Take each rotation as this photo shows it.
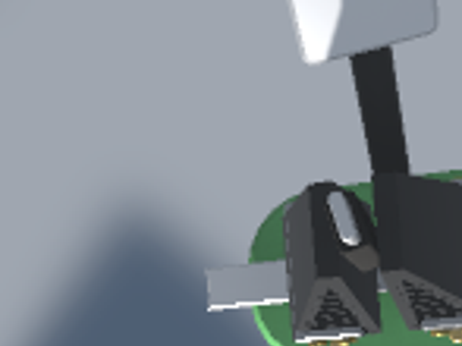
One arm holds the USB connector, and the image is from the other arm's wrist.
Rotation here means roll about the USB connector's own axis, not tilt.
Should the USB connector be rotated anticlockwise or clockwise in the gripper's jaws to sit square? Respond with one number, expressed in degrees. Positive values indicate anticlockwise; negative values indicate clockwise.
-14.0
